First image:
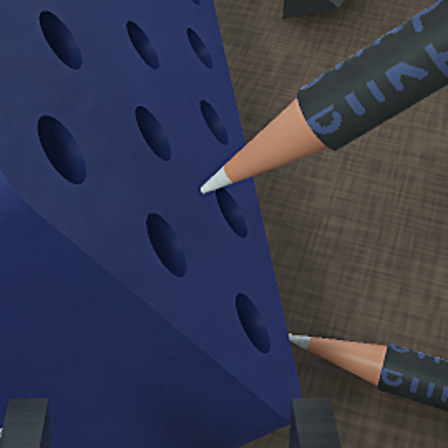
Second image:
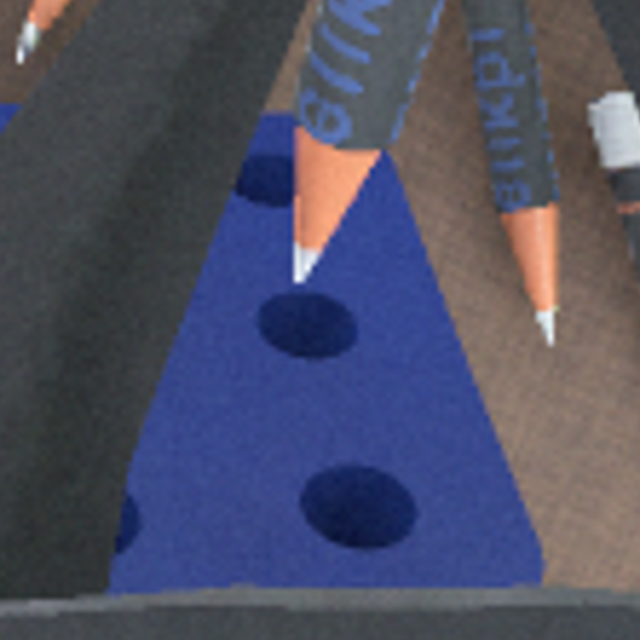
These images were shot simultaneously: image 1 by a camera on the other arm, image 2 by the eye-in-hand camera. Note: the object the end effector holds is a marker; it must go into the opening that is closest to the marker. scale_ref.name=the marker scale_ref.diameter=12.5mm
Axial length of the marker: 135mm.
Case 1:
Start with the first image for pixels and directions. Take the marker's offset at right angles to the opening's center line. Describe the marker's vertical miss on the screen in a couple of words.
Too far up
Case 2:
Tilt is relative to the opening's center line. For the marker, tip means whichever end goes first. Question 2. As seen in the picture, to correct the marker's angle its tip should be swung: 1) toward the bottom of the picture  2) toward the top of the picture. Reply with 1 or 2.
2
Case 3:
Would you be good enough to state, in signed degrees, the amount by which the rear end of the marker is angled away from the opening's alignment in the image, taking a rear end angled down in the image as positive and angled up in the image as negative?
-2.3°
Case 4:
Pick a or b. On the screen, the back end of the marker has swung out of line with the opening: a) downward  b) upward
b
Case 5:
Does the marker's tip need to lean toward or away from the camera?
It needs to lean toward the camera.
